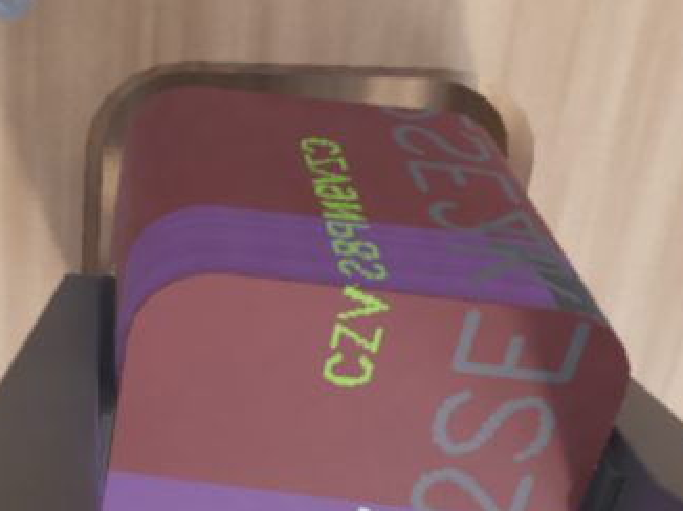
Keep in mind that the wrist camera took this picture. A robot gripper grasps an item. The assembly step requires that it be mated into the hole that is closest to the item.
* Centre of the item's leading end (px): [286, 257]
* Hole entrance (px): [292, 260]
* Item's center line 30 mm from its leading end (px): [329, 439]
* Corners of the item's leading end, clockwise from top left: [132, 78], [513, 117], [422, 415], [91, 376]
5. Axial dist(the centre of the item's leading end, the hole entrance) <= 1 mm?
Yes
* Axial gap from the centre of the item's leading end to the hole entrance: 0.6 mm
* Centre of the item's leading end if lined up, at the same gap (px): [293, 263]
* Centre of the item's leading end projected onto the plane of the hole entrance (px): [285, 254]
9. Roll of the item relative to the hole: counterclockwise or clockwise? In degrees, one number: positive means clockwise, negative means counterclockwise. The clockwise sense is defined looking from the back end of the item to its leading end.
4
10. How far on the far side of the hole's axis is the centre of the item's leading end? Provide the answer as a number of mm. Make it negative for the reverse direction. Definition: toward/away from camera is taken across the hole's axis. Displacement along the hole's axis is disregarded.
-0.9
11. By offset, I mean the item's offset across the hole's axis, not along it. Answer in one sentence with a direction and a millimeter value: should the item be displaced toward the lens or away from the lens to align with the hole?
It should be displaced 0.9 mm away from the lens.
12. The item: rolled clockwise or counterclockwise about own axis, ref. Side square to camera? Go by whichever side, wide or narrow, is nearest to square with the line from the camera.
Clockwise
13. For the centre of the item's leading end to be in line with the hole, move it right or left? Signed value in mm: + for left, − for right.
-0.6
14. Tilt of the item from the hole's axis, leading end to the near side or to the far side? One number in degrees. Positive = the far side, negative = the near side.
-1
